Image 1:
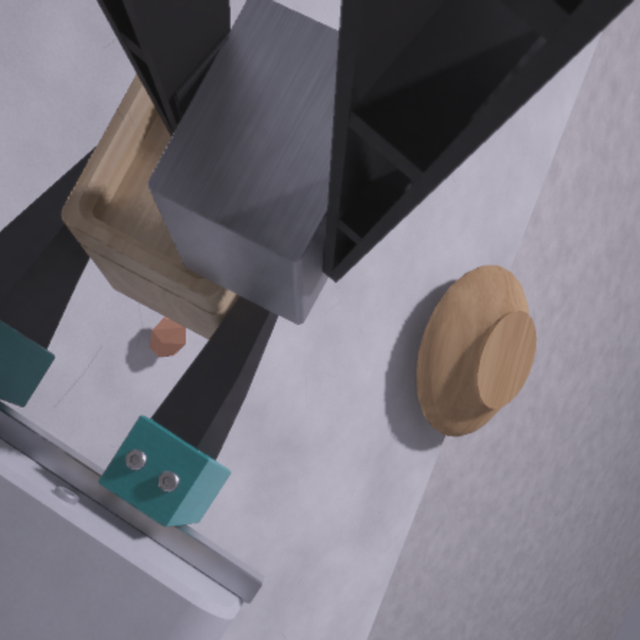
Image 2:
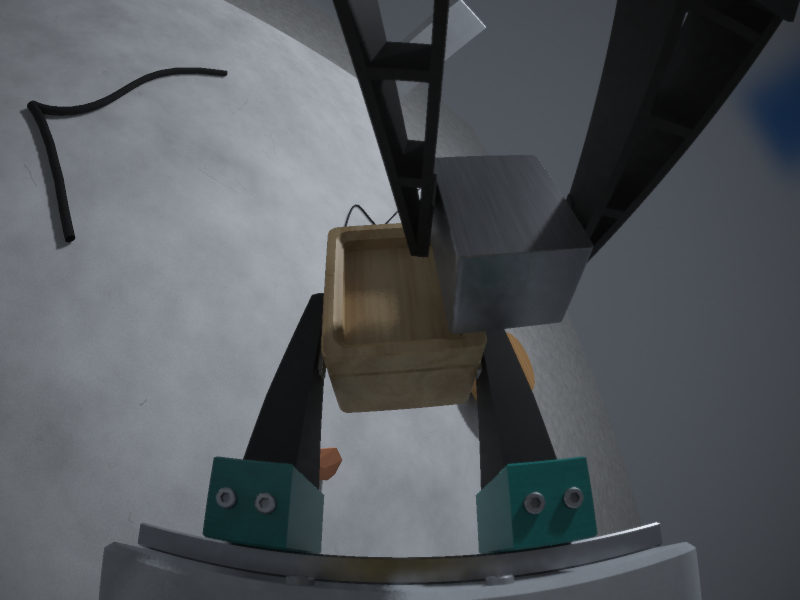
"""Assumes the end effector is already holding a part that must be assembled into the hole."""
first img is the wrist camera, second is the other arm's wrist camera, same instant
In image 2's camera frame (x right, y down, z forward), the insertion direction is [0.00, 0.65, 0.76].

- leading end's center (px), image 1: x=283, y=219
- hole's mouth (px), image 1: x=186, y=163
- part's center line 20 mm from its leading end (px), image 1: x=276, y=143
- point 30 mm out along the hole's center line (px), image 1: x=146, y=22
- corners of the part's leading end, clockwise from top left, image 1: x=265, y=112, x=386, y=171, x=301, y=327, x=181, y=266
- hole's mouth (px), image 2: x=397, y=278
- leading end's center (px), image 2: x=491, y=272
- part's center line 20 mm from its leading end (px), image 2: x=502, y=210
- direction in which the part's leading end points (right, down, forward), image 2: [0.04, 0.64, 0.77]
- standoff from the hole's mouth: 2 mm
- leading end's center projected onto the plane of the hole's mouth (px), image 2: x=490, y=278
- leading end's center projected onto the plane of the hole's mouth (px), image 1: x=283, y=225
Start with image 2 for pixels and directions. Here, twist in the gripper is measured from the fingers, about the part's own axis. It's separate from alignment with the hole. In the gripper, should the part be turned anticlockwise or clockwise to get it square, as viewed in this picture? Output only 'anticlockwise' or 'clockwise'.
clockwise
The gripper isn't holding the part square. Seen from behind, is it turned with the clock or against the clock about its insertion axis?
It's turned against the clock.
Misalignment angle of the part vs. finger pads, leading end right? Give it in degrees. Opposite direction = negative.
4
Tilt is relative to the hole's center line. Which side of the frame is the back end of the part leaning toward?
Left
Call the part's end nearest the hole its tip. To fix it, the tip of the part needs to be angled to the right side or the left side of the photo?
It needs to be angled to the left side.
